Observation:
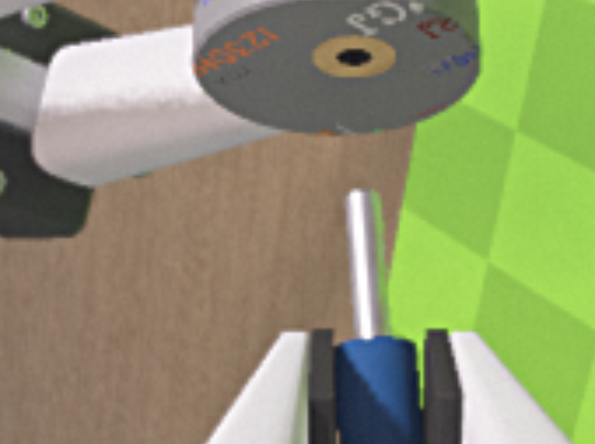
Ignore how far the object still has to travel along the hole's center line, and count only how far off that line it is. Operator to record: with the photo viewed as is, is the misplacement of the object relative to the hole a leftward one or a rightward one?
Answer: Rightward
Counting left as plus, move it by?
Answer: 1 mm
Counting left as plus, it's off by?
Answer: -1 mm
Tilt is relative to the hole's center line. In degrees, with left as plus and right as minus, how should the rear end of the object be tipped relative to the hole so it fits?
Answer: +4°
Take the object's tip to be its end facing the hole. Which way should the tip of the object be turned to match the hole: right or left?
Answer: Right
